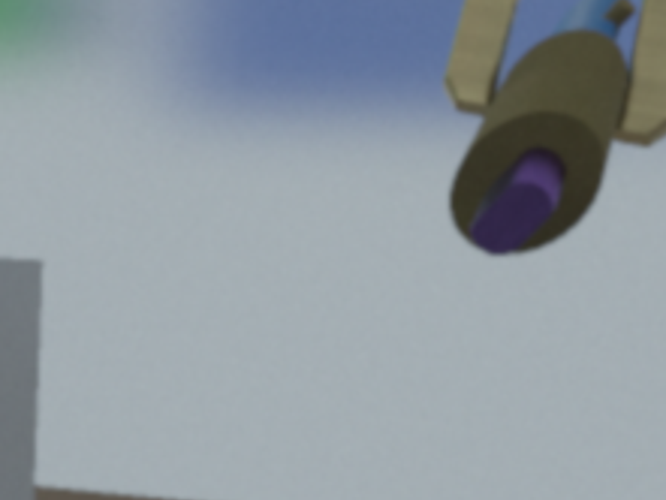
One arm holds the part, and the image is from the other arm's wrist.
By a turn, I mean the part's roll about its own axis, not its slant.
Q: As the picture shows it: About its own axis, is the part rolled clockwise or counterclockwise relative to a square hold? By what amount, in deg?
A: Clockwise, 30.0°
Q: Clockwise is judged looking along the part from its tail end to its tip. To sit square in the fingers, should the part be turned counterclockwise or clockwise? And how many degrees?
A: Clockwise, 30.0°
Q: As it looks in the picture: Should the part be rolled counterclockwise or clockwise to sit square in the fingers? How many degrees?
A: Counterclockwise, 30.0°
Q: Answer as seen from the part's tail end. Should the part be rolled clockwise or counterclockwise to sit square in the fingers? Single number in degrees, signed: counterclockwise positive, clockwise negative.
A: -30.0
